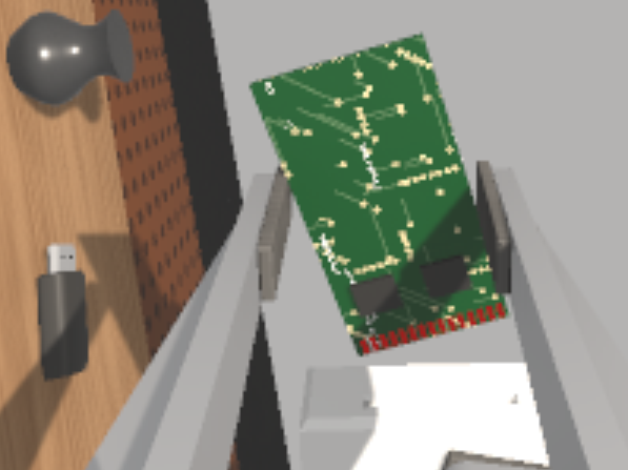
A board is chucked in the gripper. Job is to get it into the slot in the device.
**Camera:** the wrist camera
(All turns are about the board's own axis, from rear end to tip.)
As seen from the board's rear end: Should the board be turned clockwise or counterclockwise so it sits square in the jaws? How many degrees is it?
Clockwise, 1 degree

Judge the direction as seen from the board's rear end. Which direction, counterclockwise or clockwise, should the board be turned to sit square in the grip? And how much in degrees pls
Clockwise, 1 degree
